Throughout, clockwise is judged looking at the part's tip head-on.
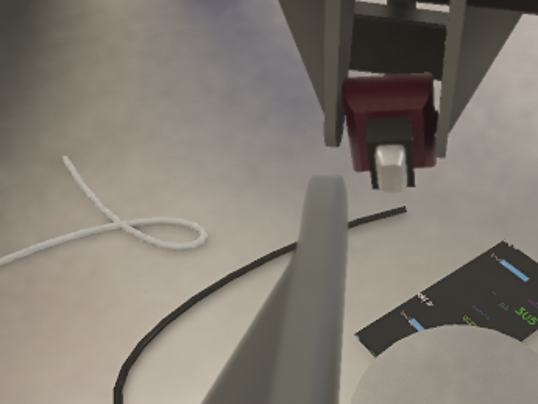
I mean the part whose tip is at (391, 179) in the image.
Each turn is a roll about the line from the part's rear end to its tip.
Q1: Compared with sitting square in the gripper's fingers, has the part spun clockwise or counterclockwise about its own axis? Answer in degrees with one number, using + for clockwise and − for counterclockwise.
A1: -7
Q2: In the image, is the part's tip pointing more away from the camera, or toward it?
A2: toward
